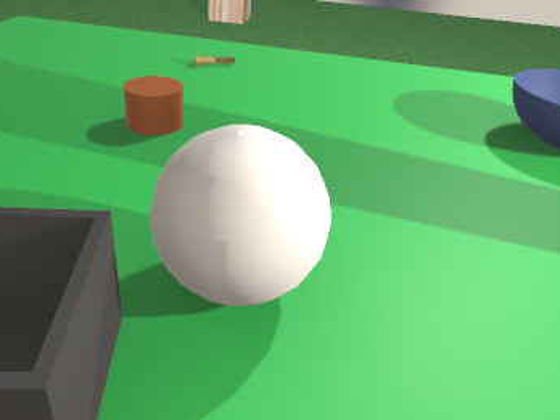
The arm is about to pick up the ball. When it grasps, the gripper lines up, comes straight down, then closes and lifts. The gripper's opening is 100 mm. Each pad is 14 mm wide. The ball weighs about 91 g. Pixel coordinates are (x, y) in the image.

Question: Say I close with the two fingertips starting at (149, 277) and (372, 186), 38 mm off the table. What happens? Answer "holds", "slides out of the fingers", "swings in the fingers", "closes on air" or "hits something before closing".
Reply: holds
